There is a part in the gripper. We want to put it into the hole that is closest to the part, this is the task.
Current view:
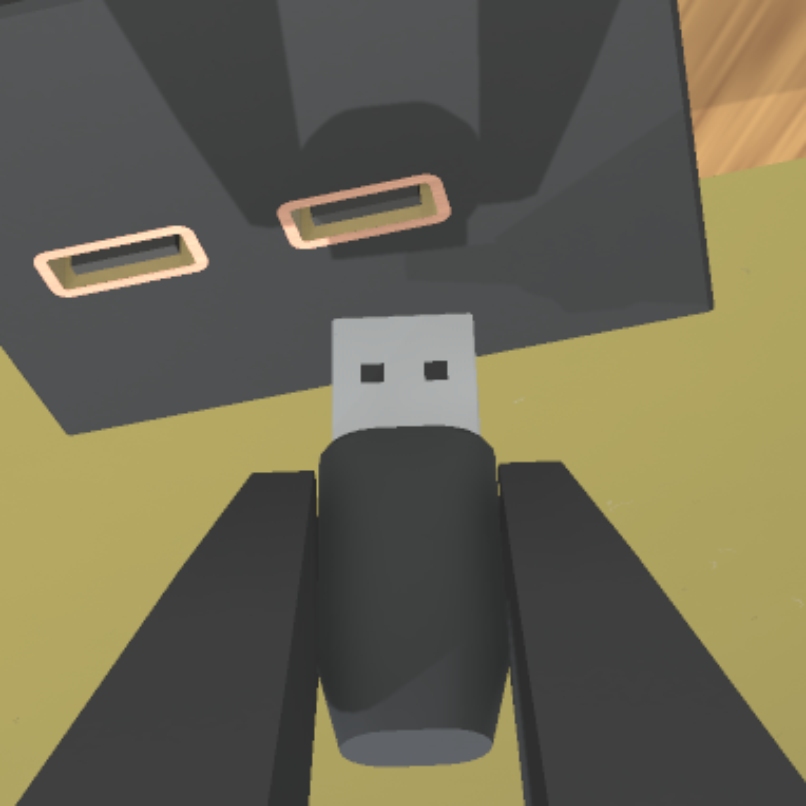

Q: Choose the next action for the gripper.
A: Swing the part's back end 4° right, pivoting on its tip. Turn it 10° counterclockwise, as seen from its back end. Move the part 2 mm left and 7 mm closer to the camera. Then push it straight in.
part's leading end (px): x=403, y=328
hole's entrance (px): x=364, y=212
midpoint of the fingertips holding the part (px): x=409, y=536
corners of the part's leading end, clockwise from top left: x=332, y=316, x=472, y=311, x=472, y=339, x=335, y=345
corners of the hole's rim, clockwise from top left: x=288, y=210, x=428, y=181, x=439, y=214, x=302, y=242
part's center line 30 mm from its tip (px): x=413, y=674
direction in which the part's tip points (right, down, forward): [-0.03, -0.74, 0.67]
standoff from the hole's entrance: 8 mm
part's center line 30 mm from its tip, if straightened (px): x=439, y=671
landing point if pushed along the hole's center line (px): x=395, y=258
